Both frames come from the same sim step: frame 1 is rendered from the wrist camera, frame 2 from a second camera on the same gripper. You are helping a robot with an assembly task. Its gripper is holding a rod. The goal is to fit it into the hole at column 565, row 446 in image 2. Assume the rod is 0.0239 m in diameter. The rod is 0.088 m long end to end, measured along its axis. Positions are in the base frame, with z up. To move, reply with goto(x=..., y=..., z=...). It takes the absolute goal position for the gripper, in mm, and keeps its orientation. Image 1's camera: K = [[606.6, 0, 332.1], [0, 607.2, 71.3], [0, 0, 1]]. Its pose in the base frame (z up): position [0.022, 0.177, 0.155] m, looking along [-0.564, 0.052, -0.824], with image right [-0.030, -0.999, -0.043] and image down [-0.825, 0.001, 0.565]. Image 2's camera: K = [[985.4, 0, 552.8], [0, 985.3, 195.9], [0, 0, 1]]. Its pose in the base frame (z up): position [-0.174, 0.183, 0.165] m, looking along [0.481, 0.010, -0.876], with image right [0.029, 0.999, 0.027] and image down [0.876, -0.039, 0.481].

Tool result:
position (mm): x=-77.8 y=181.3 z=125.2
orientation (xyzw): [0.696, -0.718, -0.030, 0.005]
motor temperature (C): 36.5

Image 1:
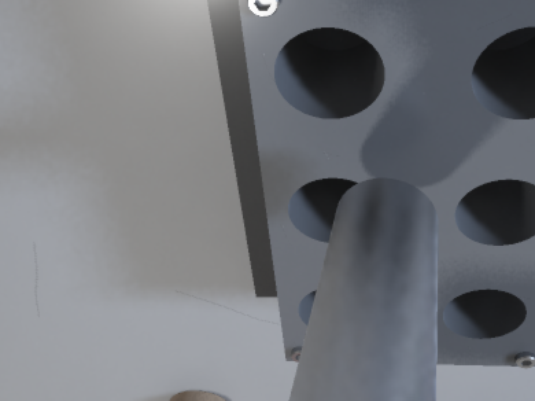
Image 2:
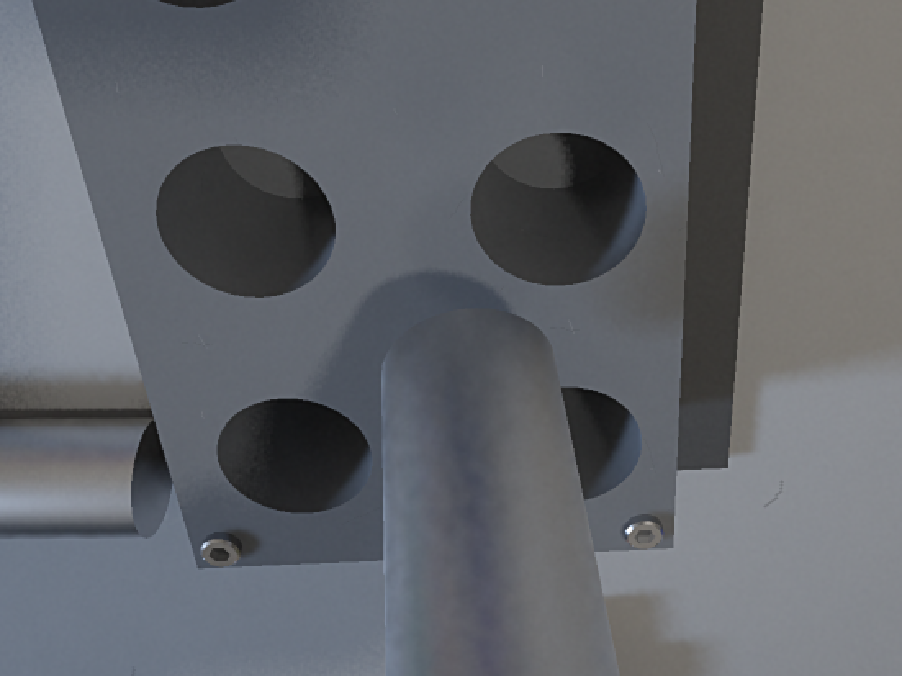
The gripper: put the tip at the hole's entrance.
goto(x=-47.9, y=194.5, z=108.7)
